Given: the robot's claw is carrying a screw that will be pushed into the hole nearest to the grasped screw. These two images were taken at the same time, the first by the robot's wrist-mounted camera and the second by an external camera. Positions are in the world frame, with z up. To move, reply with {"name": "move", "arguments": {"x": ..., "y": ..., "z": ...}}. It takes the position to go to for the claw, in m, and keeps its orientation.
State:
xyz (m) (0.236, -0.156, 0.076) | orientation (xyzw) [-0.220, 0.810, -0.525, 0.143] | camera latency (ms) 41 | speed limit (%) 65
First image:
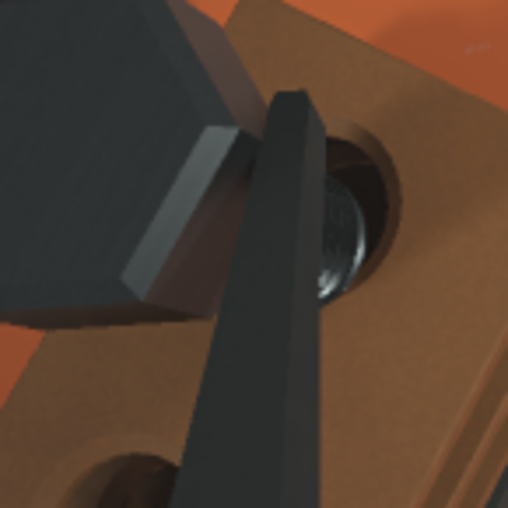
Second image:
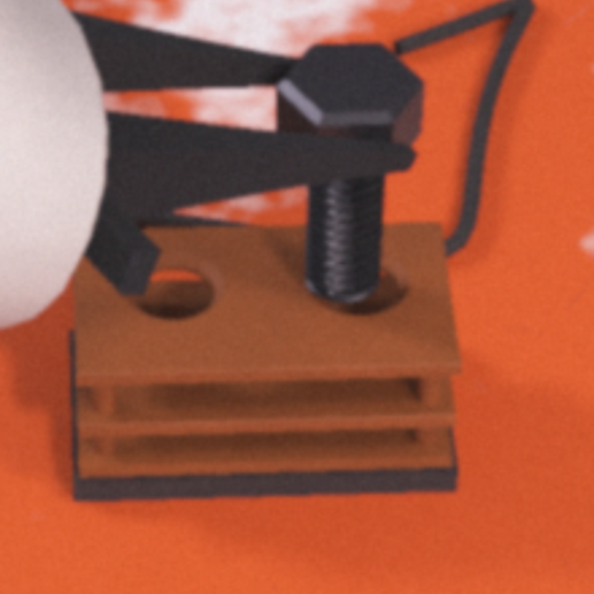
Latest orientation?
[-0.220, 0.810, -0.525, 0.143]
